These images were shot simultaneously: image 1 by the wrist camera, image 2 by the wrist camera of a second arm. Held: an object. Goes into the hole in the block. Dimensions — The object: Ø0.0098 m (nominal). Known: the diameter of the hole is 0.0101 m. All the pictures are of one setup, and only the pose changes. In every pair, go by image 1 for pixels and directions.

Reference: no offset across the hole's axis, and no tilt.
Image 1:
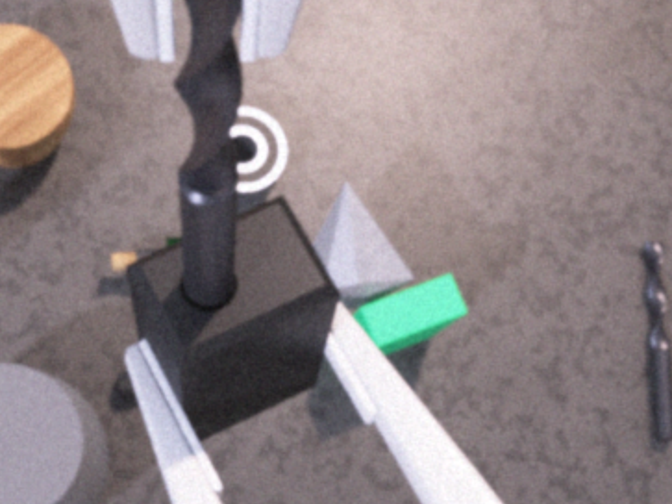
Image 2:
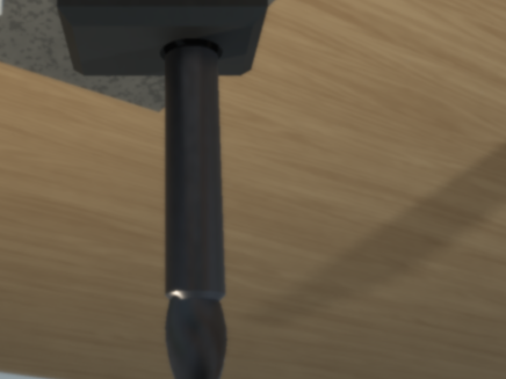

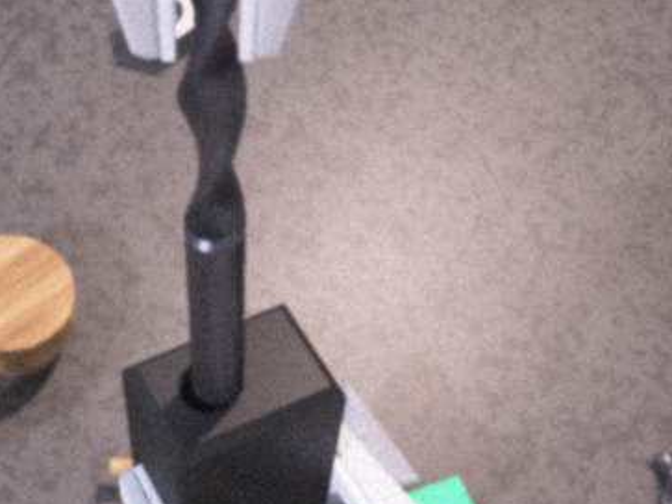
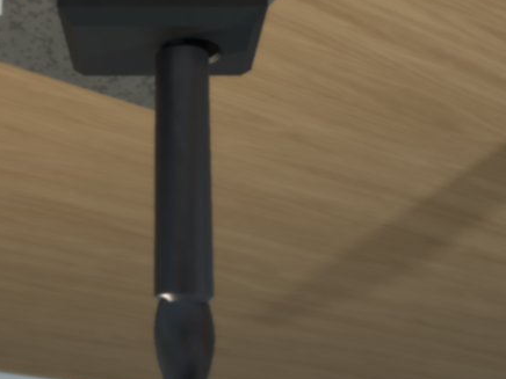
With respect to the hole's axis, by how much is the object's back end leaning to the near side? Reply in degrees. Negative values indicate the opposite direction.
-2
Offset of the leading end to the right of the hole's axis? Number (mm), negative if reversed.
2.0
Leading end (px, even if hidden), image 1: (218, 385)
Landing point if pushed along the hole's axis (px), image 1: (218, 386)
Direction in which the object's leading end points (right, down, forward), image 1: [0.03, 0.59, 0.81]

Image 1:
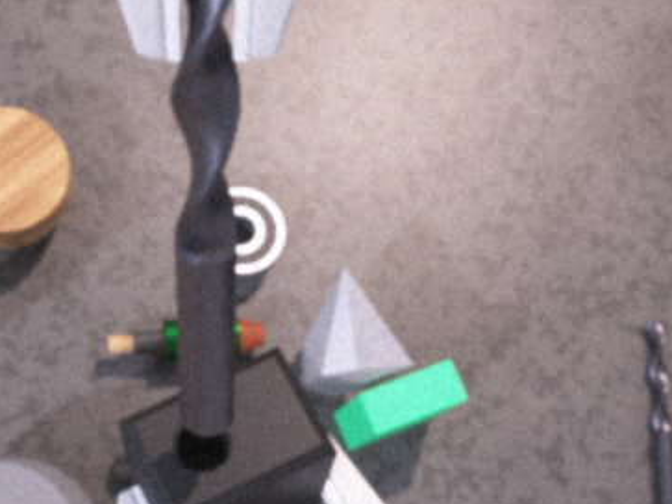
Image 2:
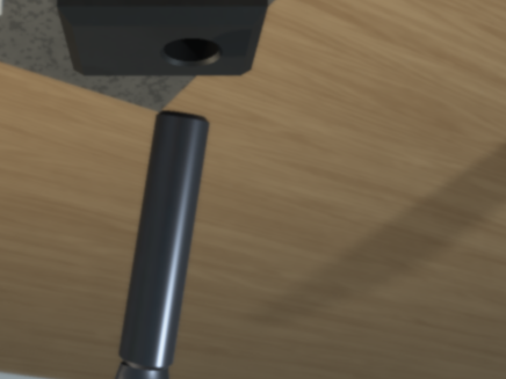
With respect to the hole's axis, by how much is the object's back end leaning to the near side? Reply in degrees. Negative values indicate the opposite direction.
-20
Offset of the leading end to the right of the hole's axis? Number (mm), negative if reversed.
0.9
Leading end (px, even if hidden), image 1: (207, 418)
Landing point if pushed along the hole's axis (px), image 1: (207, 436)
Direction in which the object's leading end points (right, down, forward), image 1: [0.01, 0.67, 0.75]

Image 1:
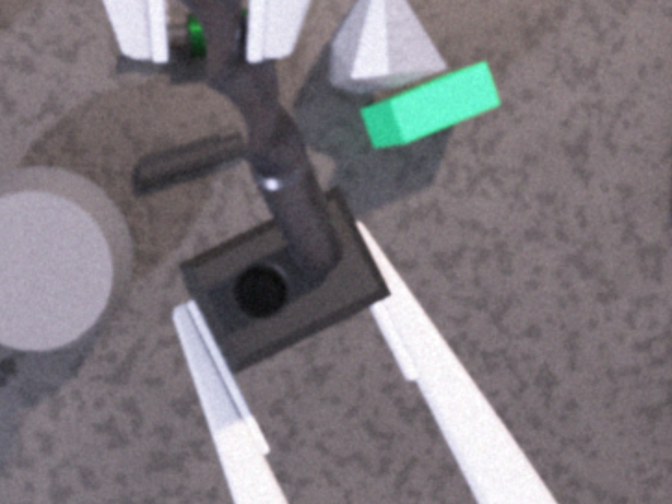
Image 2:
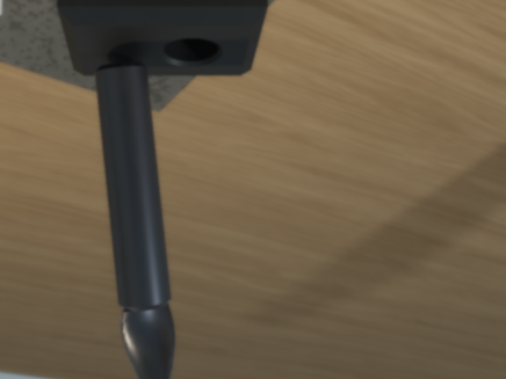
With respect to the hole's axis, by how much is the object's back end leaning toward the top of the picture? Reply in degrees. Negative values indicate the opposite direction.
14
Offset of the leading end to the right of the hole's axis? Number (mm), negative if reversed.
11.1
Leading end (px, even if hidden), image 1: (319, 253)
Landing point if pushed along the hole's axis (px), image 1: (318, 254)
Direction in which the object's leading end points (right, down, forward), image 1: [0.25, 0.26, 0.93]

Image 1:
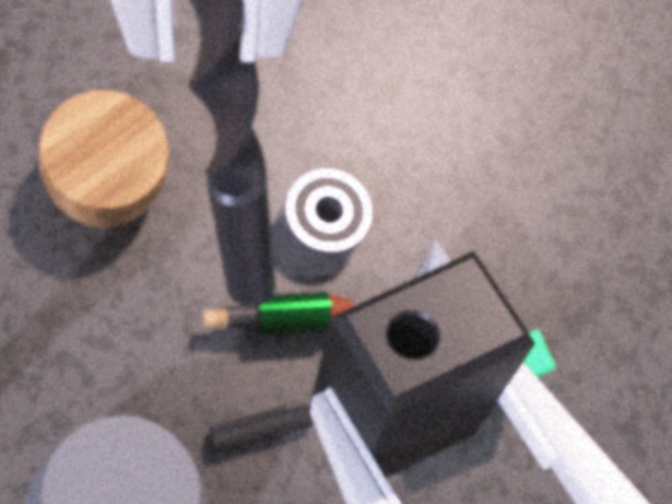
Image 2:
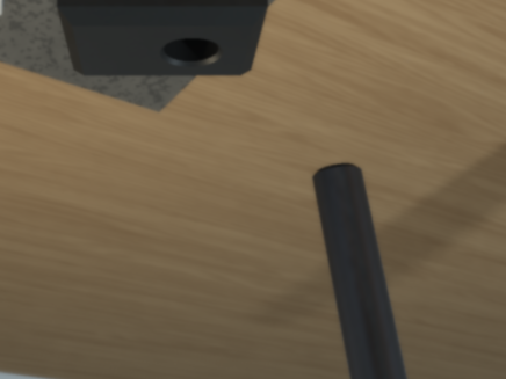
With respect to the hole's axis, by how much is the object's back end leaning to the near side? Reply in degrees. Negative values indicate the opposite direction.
4
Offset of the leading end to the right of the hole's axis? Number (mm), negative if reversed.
-34.0
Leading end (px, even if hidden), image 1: (251, 285)
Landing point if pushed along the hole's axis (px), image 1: (248, 321)
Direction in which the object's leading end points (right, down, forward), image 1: [0.10, 0.34, 0.93]
